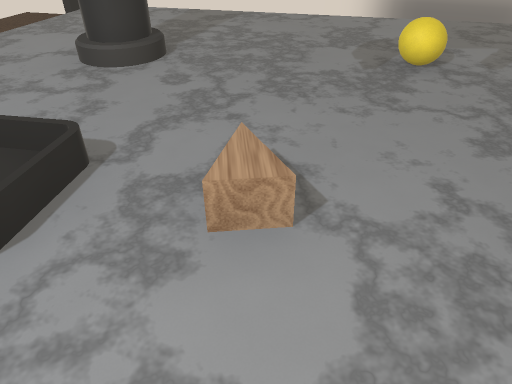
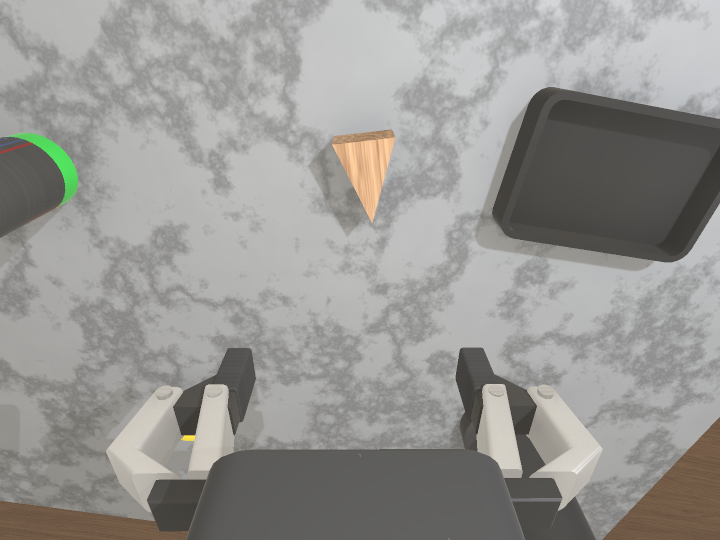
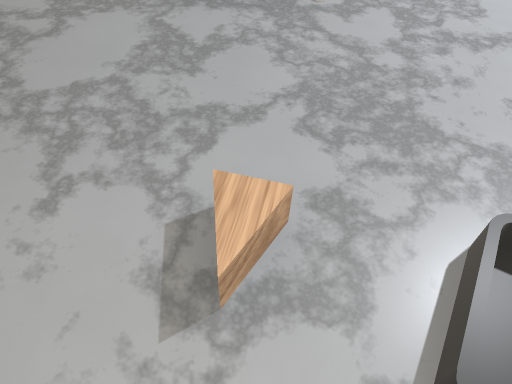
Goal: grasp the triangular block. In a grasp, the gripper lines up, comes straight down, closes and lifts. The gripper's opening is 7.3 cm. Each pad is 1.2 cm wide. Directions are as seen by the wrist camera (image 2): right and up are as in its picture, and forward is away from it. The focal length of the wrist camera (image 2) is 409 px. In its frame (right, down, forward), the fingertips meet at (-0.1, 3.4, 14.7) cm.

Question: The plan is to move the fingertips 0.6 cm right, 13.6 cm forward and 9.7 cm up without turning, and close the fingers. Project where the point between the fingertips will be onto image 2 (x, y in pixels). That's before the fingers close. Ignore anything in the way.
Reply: (366, 178)

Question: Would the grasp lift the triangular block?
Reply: Yes.
